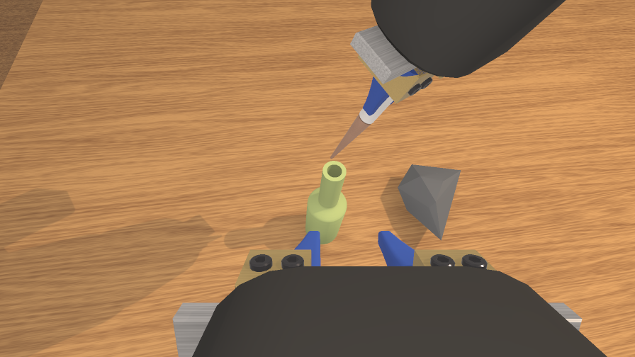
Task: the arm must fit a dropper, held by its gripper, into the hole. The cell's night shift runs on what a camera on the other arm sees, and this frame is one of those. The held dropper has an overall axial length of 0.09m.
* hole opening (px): (334, 170)
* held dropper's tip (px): (331, 157)
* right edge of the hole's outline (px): (341, 172)
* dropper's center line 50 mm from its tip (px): (366, 117)
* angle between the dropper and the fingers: 6°
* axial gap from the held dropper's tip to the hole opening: 11.8 mm
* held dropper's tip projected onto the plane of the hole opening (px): (329, 166)
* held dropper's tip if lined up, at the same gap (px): (336, 162)
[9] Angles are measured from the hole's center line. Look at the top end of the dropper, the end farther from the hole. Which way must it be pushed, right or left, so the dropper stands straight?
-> Left
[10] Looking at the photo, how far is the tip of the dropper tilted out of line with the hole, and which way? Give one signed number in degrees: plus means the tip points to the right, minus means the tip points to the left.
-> -19°
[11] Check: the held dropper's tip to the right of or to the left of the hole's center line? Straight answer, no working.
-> left
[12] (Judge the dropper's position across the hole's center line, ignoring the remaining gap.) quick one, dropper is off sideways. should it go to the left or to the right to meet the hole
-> to the right
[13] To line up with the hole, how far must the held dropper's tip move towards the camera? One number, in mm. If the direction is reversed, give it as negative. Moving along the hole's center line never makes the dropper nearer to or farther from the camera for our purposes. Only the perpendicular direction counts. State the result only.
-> +3.4
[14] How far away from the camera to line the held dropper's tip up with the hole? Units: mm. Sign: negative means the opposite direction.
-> -3.4
